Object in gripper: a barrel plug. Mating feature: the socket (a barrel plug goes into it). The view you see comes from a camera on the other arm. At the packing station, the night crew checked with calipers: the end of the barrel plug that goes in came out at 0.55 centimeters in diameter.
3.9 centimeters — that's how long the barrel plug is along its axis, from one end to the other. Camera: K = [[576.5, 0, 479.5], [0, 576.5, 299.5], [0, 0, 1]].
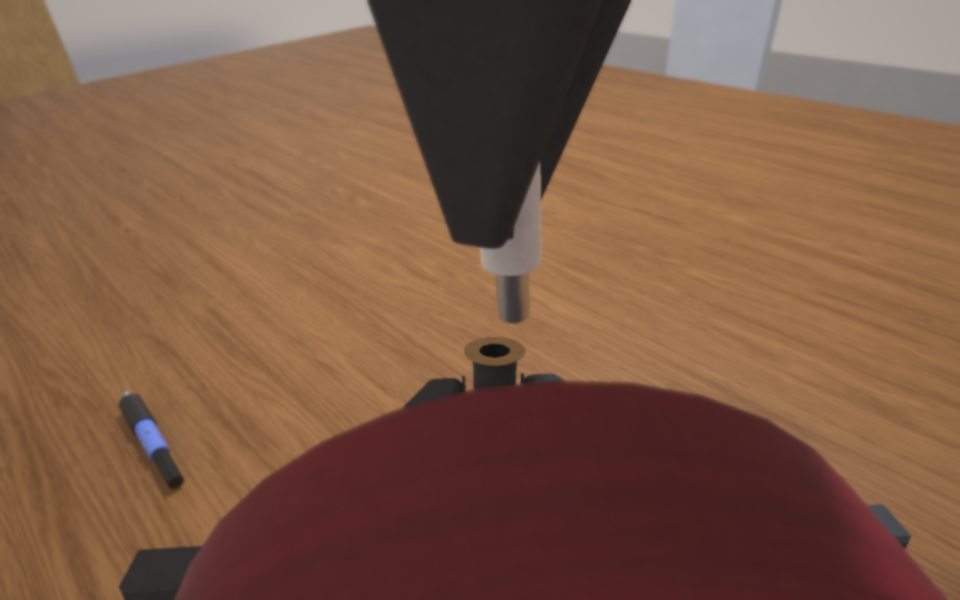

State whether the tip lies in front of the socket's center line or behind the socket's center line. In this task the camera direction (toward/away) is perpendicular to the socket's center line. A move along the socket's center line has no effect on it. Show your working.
Tip at (514, 317), socket at (494, 350)
Gap along the axis ≈ 11.4 mm
Pushed straight in, it lands at (513, 376)
Its miss has a component of 25.9 px toward the viewer
Scale that way ≈ 2.65 px/mm
Offset = 25.9 / 2.65 = 9.8 mm
=> In front
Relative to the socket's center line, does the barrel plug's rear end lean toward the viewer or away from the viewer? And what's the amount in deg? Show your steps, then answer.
Tip at (514, 317)
10 mm back along its center line: (511, 265)
If it were straight, that would be at (514, 260)
The difference has a component of 3.8 px toward the viewer
At about 2.05 px/mm, that's 3.8 / 2.05 = 1.9 mm
Its rear end leans asin(1.9 / 10) = 11° that way, so its tip points away from the viewer
=> Toward, 11 degrees
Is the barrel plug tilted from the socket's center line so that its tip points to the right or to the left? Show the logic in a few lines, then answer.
Tip at (514, 317)
10 mm back along its center line: (511, 265)
If it were straight, that would be at (514, 260)
The difference has a component of 3.4 px to the left
At about 6.28 px/mm, that's 3.4 / 6.28 = 0.5 mm
Its rear end leans asin(0.5 / 10) = 3° that way, so its tip points to the right
=> Right
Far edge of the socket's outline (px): (494, 343)
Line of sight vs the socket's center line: 62 degrees
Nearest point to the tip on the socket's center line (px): (494, 295)
